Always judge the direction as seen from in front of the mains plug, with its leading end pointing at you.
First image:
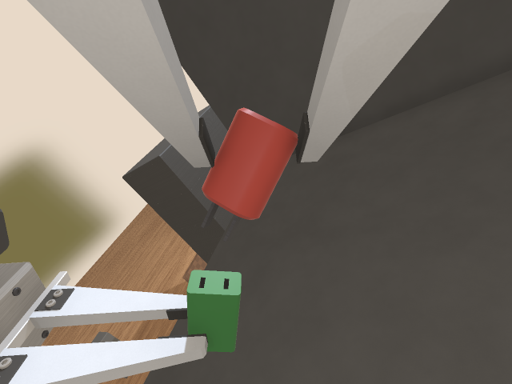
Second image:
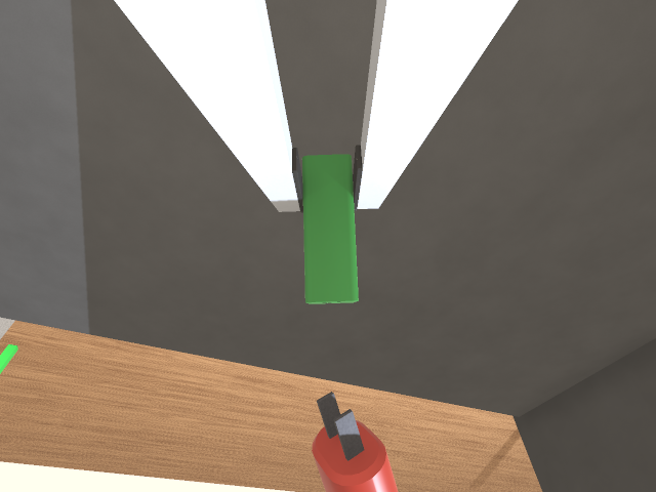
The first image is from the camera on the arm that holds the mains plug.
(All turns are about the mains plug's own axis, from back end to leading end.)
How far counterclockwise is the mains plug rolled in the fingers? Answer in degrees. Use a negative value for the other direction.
19
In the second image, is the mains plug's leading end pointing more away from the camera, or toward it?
Toward
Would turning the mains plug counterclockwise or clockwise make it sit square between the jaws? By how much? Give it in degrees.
Clockwise, 19 degrees
